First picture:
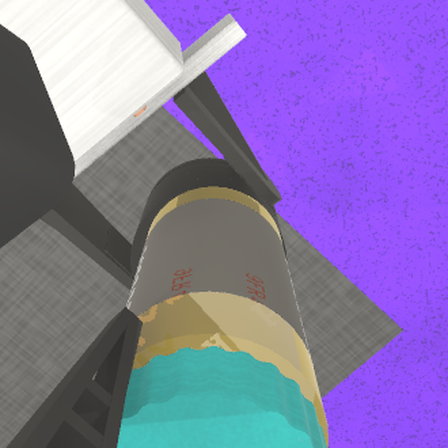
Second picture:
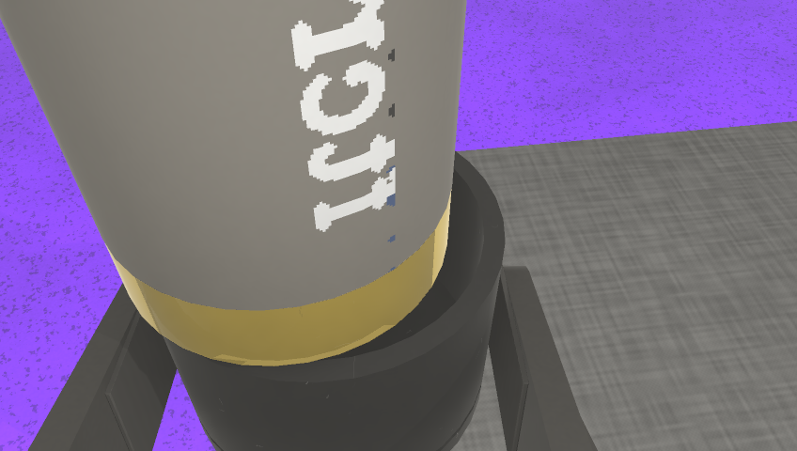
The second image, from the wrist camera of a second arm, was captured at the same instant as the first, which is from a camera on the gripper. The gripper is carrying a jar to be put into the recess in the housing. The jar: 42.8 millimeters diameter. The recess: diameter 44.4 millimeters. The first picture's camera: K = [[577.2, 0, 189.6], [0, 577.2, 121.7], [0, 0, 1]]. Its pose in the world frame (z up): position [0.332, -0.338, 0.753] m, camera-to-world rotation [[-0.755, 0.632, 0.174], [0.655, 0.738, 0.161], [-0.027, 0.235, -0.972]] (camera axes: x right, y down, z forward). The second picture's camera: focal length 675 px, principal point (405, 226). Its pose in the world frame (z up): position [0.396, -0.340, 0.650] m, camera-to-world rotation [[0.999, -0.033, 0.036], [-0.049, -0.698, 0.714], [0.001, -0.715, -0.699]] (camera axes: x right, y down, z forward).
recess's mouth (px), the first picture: (208, 263)
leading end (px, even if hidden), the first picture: (213, 248)
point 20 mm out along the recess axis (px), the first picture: (206, 294)
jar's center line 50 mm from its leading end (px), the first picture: (211, 341)
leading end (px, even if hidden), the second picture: (289, 238)
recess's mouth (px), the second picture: (324, 224)
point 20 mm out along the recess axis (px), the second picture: (311, 106)
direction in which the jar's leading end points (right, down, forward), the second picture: [-0.01, 0.69, 0.72]
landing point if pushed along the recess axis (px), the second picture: (290, 239)
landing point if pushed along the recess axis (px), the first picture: (213, 248)
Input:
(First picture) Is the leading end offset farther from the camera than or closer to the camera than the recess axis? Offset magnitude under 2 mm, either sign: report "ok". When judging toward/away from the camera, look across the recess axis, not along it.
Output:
closer
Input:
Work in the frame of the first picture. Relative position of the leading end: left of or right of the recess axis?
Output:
right
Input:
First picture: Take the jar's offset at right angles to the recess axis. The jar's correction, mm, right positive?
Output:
-1.6 mm
